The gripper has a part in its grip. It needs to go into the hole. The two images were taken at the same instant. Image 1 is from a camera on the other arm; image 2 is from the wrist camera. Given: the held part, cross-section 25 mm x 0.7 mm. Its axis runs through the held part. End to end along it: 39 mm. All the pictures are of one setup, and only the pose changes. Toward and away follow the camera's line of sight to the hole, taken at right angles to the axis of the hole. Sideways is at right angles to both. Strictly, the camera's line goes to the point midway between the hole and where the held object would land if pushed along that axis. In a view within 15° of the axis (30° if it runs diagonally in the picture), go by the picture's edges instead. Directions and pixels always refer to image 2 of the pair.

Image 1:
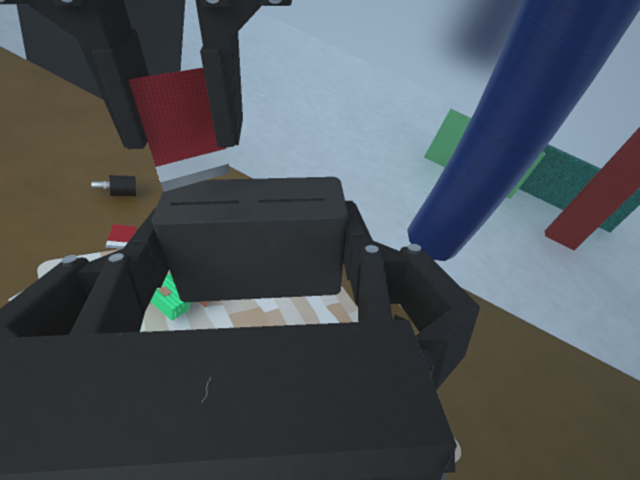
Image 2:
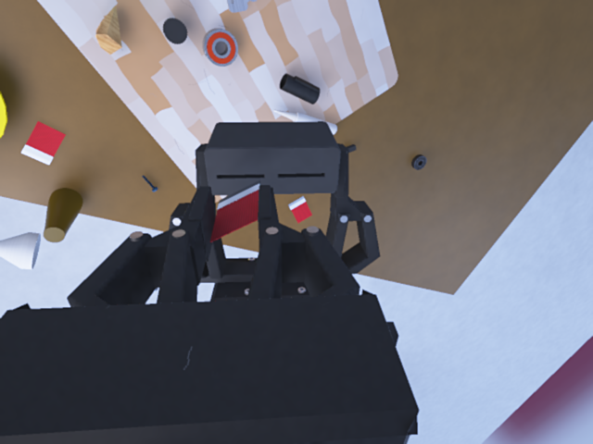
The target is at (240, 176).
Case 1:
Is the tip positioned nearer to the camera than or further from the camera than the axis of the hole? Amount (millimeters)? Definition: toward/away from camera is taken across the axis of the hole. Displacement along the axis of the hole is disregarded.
3 mm further

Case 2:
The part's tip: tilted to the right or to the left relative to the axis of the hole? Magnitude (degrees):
0.0°
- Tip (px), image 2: (239, 190)
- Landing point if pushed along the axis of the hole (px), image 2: (240, 181)

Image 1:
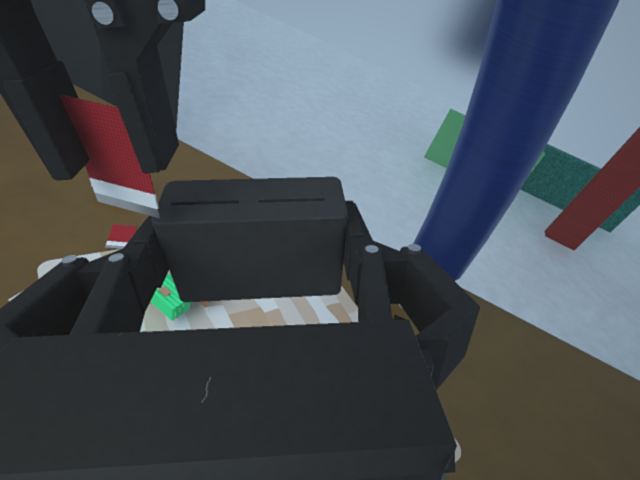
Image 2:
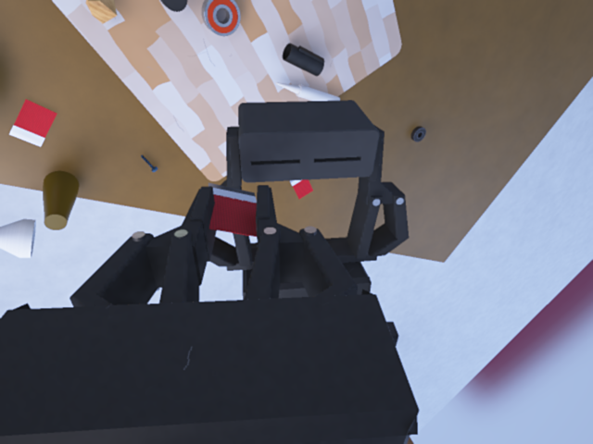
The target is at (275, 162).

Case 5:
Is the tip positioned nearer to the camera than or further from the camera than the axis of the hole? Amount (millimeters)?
11 mm further

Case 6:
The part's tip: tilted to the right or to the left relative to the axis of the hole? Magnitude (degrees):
4.3° left
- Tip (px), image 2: (231, 188)
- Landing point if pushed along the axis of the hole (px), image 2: (231, 182)

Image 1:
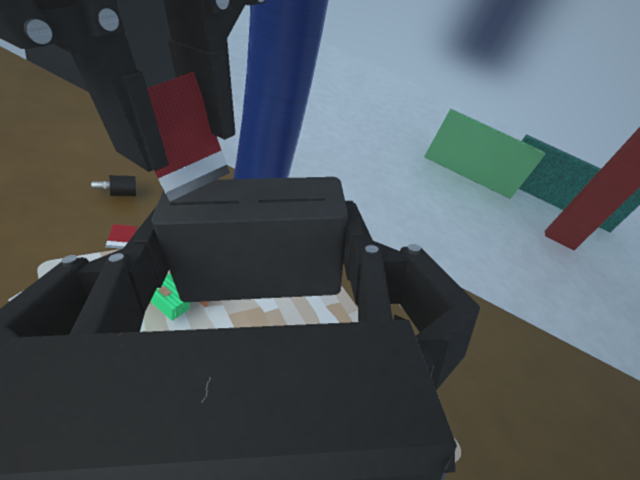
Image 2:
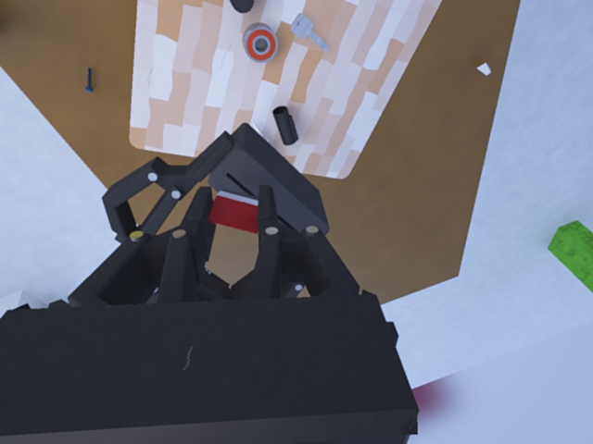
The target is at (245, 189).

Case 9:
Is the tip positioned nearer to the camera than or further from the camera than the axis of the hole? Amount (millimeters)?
1 mm nearer

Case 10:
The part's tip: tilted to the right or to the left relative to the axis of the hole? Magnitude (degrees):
7.4° right
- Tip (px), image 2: (244, 194)
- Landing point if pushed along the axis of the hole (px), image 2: (245, 188)

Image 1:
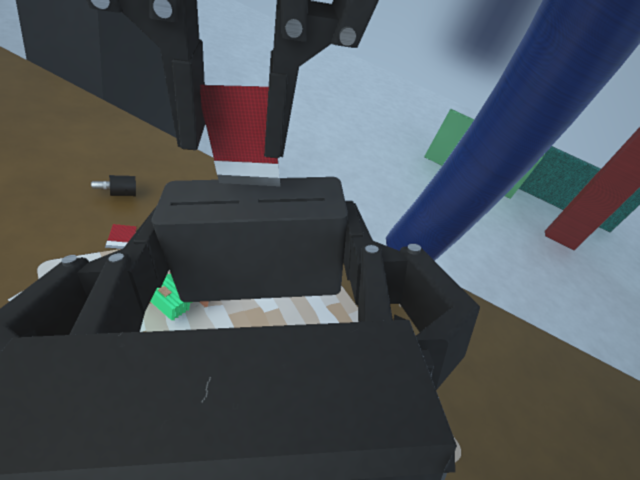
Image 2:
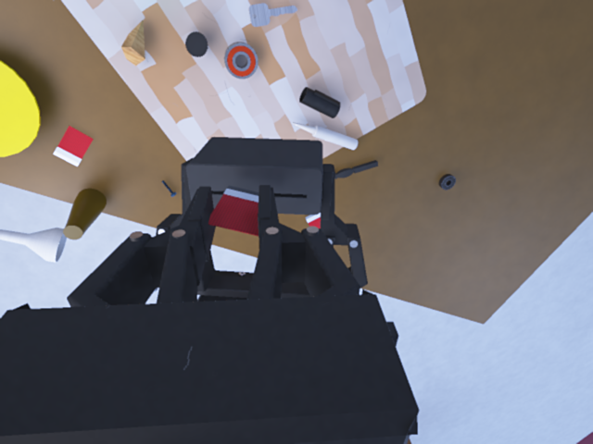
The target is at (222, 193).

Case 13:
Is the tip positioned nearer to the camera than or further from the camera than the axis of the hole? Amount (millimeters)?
12 mm nearer

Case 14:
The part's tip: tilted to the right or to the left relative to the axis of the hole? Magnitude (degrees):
1.9° right
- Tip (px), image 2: (251, 191)
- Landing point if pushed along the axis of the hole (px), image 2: (253, 187)

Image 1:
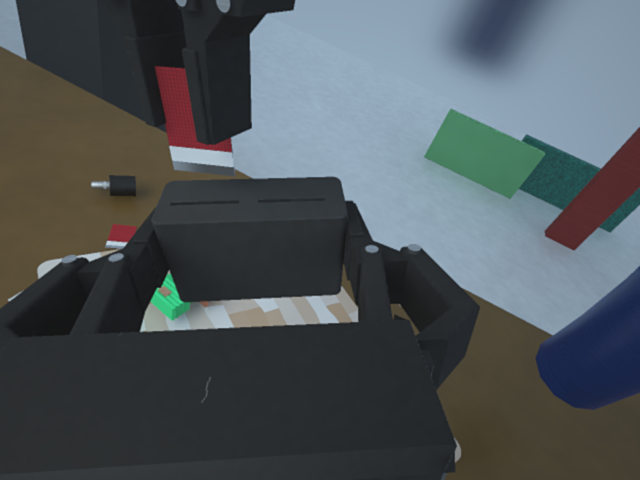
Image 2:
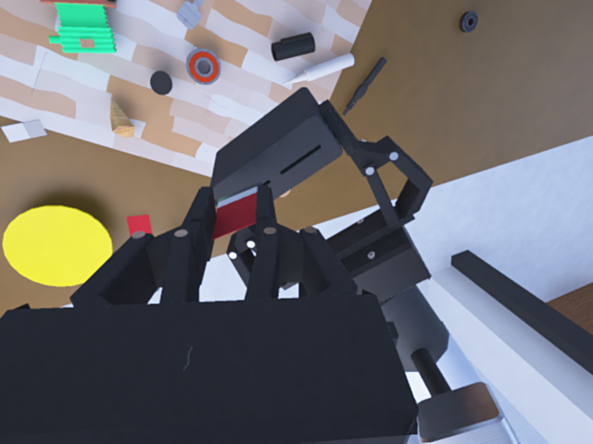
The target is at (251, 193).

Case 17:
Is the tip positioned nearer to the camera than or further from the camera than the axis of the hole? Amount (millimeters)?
7 mm nearer

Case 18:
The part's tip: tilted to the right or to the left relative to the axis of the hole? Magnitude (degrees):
2.0° right
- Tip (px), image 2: (240, 190)
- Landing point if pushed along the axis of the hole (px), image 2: (240, 183)

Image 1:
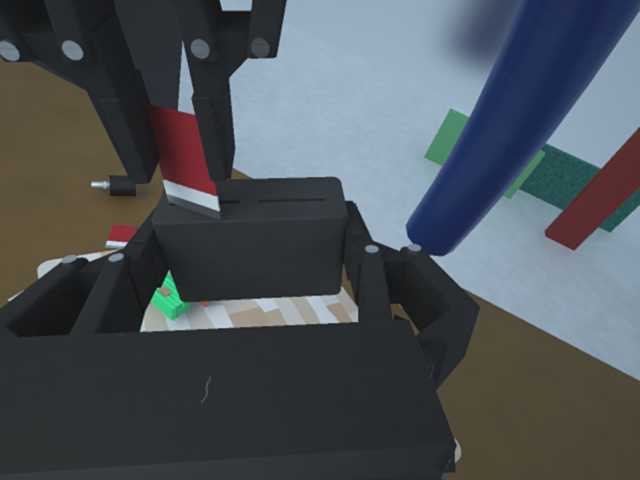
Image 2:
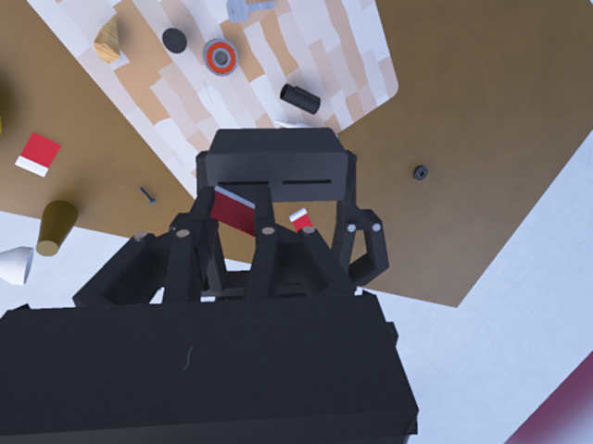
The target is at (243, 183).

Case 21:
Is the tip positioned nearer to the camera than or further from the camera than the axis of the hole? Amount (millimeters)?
6 mm further

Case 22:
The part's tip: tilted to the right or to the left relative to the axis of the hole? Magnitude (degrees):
0.1° left
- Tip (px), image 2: (238, 193)
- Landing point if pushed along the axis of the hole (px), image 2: (238, 193)
